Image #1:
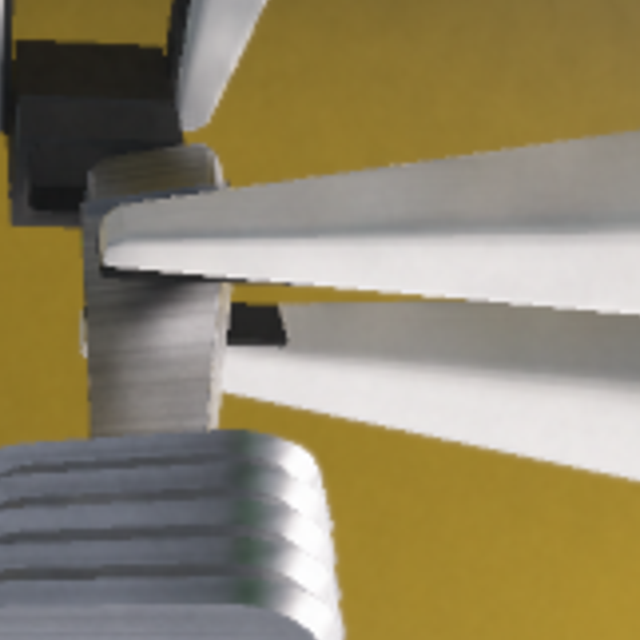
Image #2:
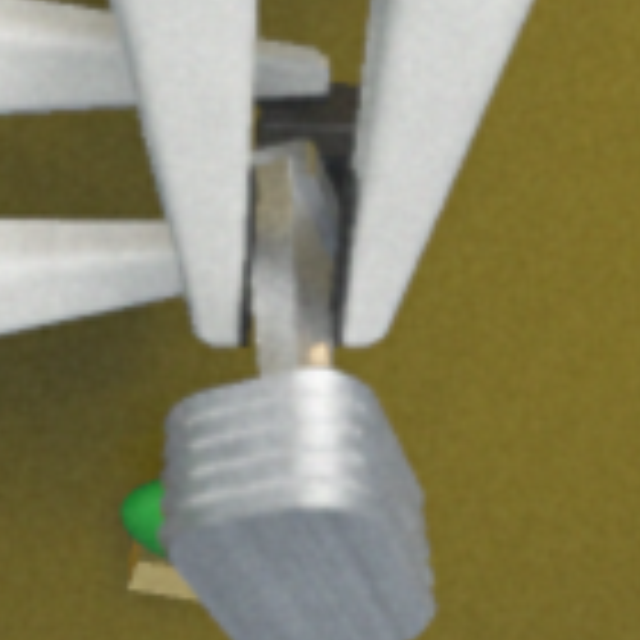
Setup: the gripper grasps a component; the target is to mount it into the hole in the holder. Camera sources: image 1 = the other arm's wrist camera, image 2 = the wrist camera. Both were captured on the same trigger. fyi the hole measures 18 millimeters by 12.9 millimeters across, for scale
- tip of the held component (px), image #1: (159, 178)
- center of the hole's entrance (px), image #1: (94, 185)
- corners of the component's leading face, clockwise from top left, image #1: (97, 158), (206, 141), (221, 198), (117, 213)
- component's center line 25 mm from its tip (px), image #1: (155, 320)
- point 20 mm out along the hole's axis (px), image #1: (108, 294)
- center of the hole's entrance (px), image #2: (316, 220)
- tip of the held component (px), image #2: (289, 184)
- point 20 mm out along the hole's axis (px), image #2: (323, 303)
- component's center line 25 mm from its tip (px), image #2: (293, 314)
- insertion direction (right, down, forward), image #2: [0.04, -0.62, 0.78]
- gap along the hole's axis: 3.1 mm
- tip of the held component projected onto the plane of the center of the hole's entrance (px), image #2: (288, 173)
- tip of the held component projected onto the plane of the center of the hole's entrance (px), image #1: (156, 163)
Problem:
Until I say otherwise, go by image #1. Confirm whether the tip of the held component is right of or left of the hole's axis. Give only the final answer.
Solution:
right
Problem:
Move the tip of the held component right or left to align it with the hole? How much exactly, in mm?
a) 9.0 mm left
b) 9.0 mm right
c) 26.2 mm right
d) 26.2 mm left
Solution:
a
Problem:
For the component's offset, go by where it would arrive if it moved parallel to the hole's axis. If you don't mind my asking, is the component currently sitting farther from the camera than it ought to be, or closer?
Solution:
closer
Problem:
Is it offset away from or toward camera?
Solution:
Toward
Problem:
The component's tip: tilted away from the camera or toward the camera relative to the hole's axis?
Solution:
away
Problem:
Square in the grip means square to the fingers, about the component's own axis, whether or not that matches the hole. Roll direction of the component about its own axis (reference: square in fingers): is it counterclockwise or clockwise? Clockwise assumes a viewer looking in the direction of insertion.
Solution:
counterclockwise
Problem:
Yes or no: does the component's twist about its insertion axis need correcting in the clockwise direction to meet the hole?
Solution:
Yes
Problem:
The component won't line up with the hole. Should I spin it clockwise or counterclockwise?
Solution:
Spin it 23° clockwise.
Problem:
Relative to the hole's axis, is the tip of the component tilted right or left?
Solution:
right
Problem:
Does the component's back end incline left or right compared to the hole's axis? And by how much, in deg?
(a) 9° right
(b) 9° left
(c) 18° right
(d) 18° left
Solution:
b
